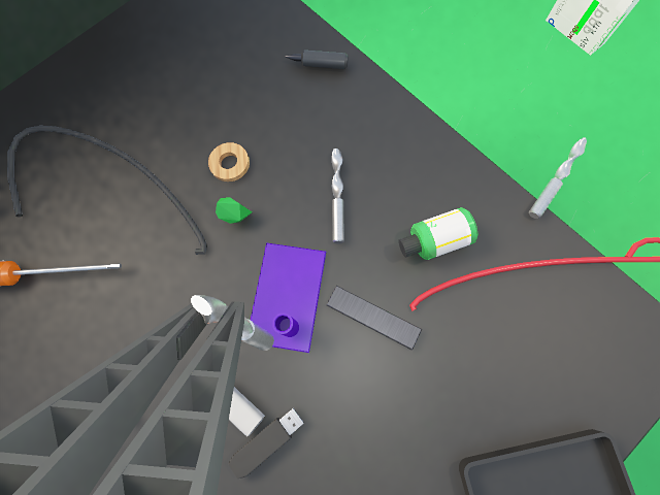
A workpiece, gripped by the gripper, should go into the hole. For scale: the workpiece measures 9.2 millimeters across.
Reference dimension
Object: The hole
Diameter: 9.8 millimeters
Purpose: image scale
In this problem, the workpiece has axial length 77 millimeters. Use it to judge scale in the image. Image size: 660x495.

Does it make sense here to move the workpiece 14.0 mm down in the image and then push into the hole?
Not yet. That move goes the wrong way. Swing the workpiece's back end 4.5 deg right and 5.8 deg down in the image, pivoting on its leading end. Move the workpiece 14.0 mm up in the image. Then push it straight in.

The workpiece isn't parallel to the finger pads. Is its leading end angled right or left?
Right
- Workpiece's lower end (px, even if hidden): [265, 341]
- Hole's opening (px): [282, 323]
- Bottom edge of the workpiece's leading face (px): [265, 349]
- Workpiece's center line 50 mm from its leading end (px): [230, 321]
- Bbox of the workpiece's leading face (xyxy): [258, 334, 272, 349]
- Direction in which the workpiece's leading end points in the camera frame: [0.12, 0.37, 0.92]

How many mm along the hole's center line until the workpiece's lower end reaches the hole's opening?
Can't tell exactly when looking along the axis: roughly 37 to 64 mm. A look from the side would help.
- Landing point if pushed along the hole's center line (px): [282, 345]
